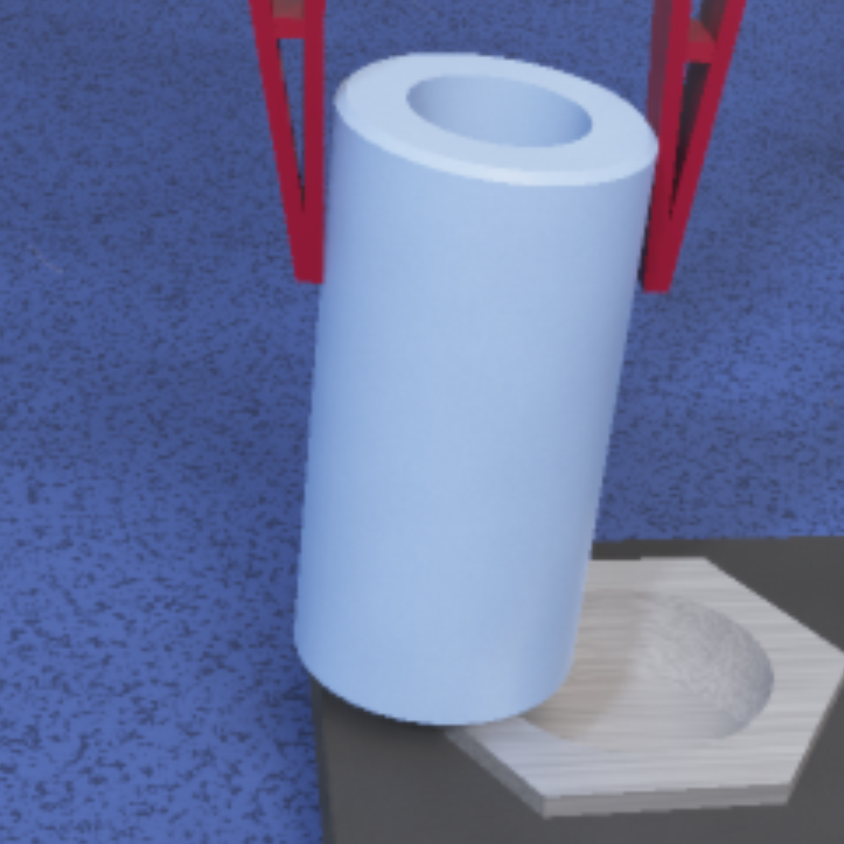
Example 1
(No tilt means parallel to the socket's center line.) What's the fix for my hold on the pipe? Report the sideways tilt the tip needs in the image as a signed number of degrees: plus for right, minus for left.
4°
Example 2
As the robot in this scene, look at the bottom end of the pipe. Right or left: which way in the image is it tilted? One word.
left
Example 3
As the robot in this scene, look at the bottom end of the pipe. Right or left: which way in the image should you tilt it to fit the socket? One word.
right
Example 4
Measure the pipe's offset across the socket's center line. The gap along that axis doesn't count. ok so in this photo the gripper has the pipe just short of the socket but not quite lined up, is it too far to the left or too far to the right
too far to the left
